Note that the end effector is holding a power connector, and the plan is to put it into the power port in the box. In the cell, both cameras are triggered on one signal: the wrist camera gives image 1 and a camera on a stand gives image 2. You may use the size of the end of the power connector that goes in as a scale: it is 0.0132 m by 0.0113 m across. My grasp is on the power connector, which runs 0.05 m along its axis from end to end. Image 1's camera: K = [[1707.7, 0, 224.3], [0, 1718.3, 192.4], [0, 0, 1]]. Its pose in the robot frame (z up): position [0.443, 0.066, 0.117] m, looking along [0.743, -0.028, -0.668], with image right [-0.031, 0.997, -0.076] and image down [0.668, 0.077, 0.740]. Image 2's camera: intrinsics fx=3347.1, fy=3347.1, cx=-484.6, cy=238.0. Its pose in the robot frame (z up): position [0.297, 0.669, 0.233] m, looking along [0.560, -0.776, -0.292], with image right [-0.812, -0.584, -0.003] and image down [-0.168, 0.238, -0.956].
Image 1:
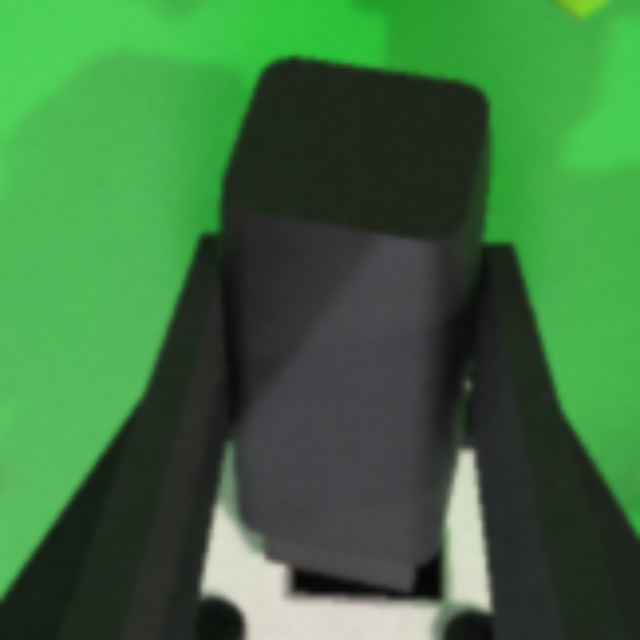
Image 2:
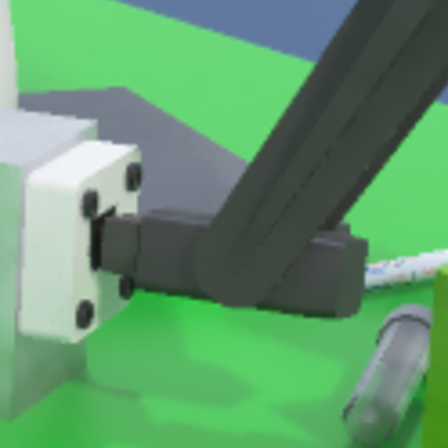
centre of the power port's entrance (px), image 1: [368, 540]
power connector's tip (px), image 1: [350, 523]
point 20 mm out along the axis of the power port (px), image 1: [373, 412]
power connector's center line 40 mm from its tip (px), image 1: [356, 234]
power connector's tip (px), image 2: [112, 242]
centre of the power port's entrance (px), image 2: [102, 240]
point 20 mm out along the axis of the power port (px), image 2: [196, 255]
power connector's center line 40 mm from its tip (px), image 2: [305, 271]
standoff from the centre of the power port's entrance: 1.6 mm
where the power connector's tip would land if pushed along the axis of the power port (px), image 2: [105, 241]
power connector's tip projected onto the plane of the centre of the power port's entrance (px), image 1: [350, 532]
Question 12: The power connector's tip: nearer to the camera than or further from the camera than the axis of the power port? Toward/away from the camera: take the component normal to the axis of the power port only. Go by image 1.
further
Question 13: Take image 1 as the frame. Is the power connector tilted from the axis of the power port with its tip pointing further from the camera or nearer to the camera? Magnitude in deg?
0°
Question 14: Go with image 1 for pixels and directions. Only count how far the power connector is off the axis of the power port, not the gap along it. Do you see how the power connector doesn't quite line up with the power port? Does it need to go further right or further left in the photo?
It needs to go further right.
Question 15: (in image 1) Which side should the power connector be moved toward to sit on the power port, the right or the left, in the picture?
right
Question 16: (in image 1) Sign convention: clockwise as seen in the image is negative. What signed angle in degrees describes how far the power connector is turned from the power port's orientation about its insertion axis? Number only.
-11
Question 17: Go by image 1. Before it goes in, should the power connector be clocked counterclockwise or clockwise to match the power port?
counterclockwise
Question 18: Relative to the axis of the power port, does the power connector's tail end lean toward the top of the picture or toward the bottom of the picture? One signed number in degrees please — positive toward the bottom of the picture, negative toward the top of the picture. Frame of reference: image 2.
0
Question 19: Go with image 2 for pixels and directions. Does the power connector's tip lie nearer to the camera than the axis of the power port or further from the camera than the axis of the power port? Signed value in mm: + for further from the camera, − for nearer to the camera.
+1.8
